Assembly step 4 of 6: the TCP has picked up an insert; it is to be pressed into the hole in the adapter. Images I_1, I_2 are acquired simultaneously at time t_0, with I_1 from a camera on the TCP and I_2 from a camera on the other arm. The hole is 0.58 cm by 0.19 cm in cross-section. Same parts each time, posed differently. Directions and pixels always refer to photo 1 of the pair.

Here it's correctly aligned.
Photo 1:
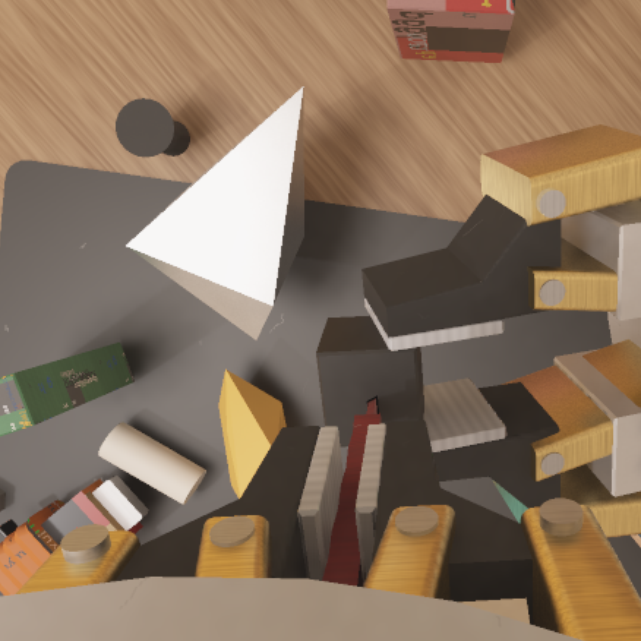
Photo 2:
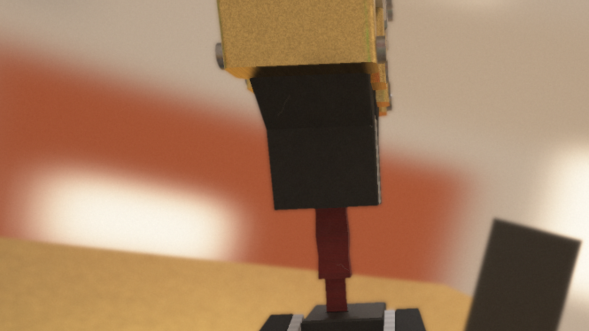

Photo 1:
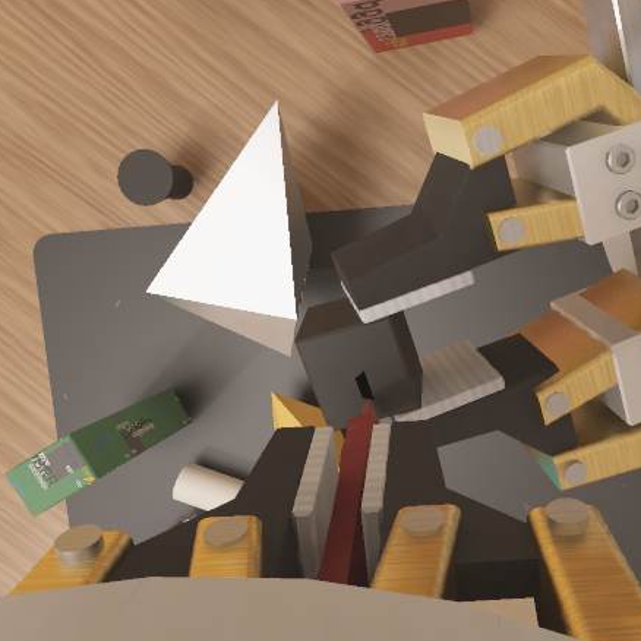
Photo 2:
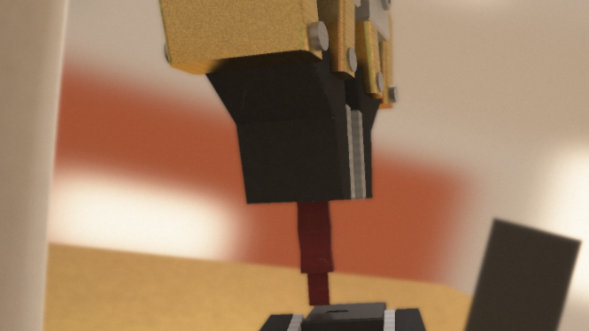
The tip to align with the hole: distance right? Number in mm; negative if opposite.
-1.9
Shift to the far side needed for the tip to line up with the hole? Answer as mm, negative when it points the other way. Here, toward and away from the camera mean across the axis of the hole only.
-3.5
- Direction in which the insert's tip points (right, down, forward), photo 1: [-0.05, -0.37, 0.93]

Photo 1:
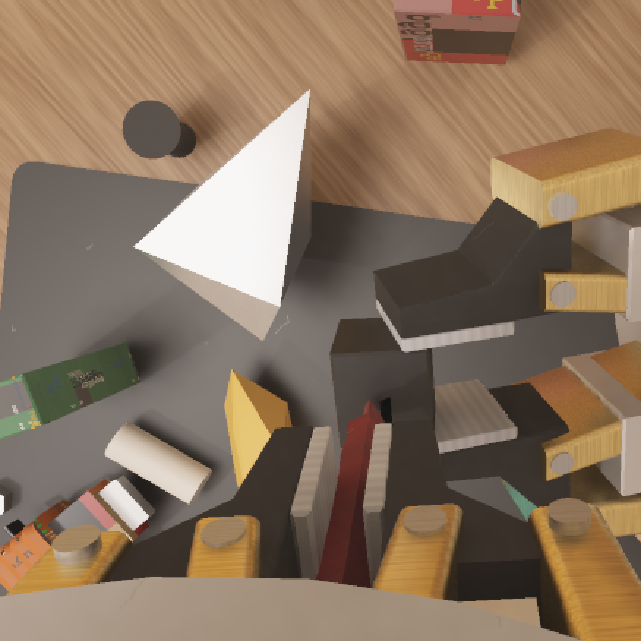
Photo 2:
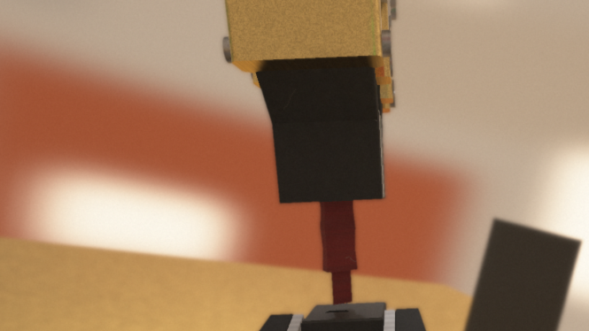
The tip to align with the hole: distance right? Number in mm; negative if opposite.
2.0
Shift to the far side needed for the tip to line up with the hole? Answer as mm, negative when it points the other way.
0.5
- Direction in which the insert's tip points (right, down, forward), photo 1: [-0.04, -0.37, 0.93]

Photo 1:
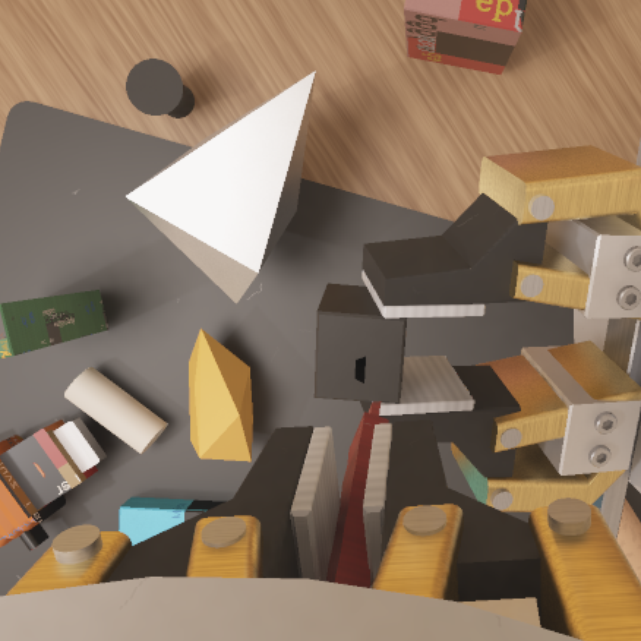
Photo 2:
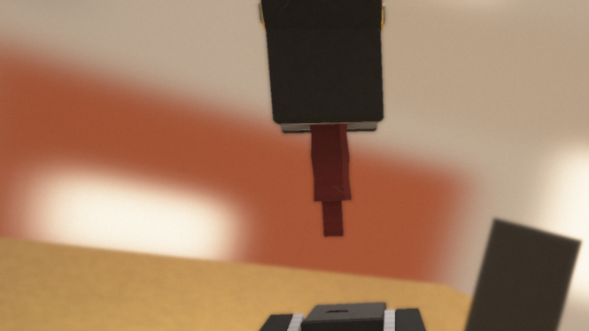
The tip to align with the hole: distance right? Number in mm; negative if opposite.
-3.5
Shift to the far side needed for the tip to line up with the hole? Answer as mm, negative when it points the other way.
1.3
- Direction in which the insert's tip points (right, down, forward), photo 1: [-0.04, -0.37, 0.93]

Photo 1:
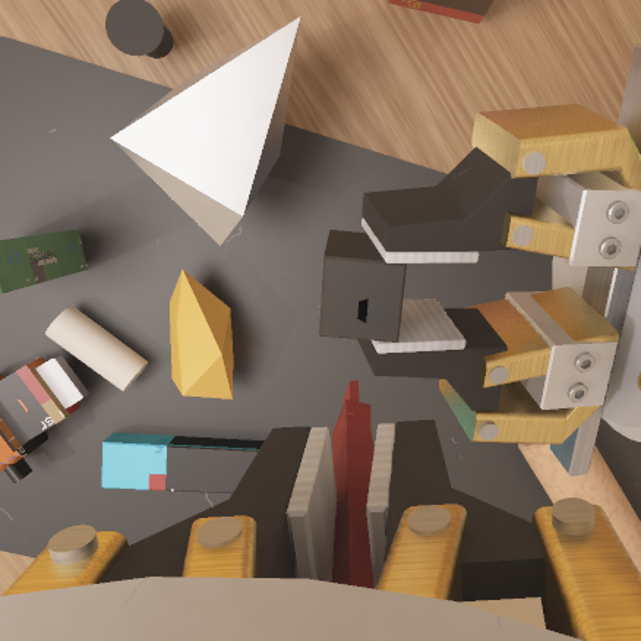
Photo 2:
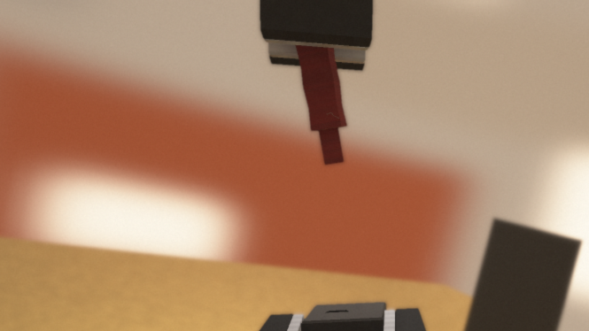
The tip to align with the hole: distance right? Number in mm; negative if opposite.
0.8
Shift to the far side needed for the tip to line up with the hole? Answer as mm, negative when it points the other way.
1.3
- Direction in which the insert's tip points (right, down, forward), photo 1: [-0.15, -0.53, 0.83]
